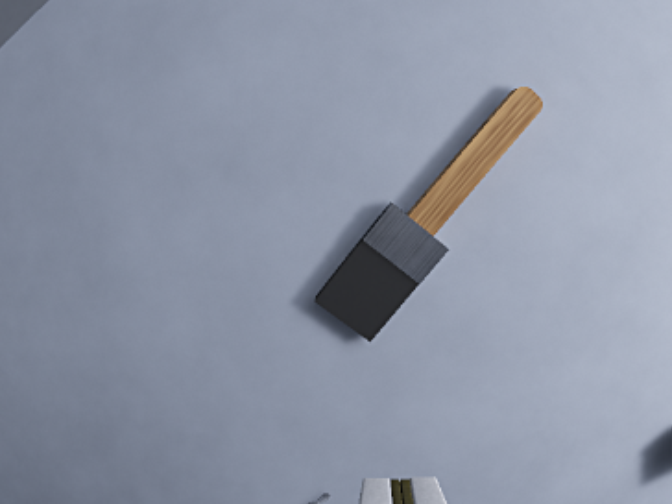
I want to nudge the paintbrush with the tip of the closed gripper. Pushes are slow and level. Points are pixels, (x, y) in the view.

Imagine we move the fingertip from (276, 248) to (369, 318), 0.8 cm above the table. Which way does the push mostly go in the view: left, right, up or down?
right

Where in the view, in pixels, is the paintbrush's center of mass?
(420, 224)

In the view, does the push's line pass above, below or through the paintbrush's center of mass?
Below it

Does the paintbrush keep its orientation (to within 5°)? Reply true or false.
false
